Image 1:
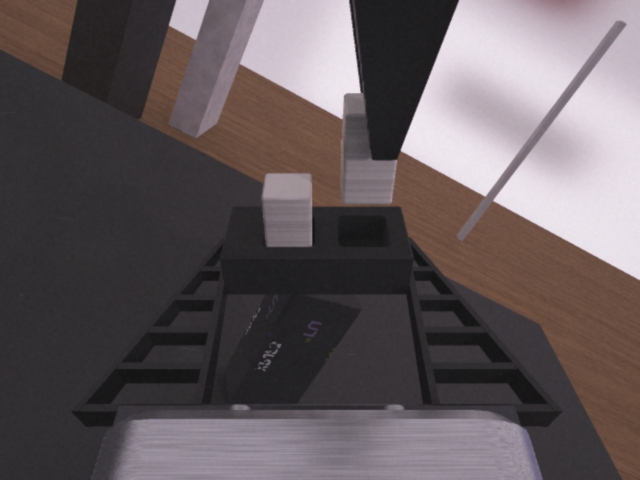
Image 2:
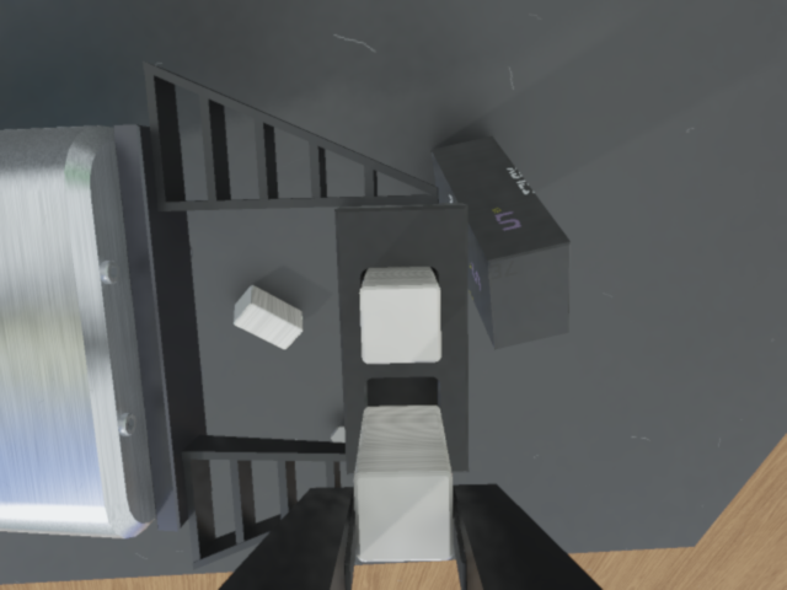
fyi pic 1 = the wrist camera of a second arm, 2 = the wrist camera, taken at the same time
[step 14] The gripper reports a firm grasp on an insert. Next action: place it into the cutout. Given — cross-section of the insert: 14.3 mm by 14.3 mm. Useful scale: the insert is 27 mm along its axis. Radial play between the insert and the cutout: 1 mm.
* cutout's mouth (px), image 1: (363, 230)
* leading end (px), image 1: (364, 191)
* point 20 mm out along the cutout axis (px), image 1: (367, 176)
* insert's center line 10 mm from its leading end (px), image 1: (367, 162)
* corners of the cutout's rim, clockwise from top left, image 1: (336, 215), (385, 215), (391, 247), (338, 247)
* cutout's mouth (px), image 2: (402, 413)
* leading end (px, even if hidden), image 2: (402, 440)
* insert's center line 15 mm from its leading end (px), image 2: (403, 478)
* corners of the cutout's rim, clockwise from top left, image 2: (363, 378), (440, 376), (441, 448), (366, 449)
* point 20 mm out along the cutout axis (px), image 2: (404, 454)
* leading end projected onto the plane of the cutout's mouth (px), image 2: (402, 411)
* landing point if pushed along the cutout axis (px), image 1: (361, 231)
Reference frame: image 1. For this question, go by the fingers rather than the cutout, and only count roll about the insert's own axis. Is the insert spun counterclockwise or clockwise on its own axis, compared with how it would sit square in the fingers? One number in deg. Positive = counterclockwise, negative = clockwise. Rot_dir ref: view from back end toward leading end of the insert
0
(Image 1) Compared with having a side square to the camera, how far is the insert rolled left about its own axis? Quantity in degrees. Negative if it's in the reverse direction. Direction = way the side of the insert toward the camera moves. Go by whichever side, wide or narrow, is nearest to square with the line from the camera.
-7
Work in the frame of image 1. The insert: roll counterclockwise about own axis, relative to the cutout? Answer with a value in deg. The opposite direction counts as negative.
0
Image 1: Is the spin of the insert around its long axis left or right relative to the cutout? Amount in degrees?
0°
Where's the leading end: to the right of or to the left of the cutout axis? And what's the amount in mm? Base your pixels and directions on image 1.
0.4 mm left
